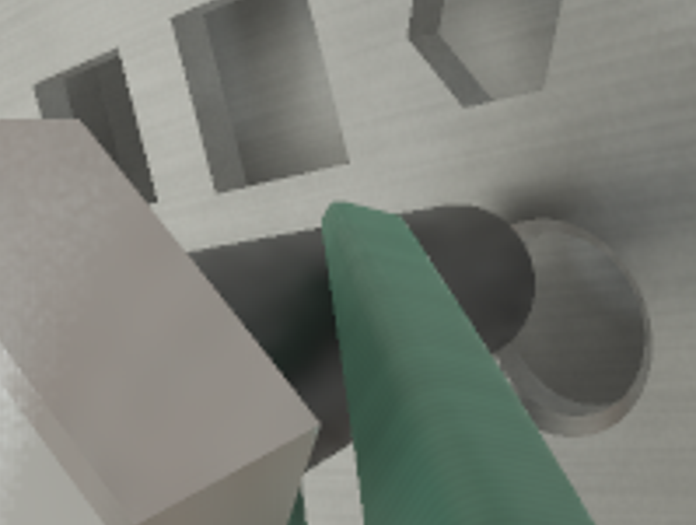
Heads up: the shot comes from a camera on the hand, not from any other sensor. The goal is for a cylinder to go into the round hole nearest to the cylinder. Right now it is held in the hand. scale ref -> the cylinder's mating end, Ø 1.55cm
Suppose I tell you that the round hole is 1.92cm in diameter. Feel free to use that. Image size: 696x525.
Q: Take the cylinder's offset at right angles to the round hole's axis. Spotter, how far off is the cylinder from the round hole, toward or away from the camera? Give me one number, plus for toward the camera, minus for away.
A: -4.5 mm
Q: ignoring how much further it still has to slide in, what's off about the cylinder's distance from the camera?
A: it's too far
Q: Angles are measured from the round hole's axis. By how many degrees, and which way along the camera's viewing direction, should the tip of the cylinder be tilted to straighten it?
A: 21° toward the camera
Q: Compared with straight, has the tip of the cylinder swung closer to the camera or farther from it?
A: farther
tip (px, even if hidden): (463, 280)
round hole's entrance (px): (553, 330)
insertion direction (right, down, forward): [0.76, -0.29, 0.58]
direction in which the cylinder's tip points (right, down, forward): [0.51, -0.20, 0.84]
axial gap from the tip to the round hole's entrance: 4.9 mm
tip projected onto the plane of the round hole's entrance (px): (490, 270)
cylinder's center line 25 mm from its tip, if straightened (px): (294, 346)
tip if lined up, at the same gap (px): (528, 342)
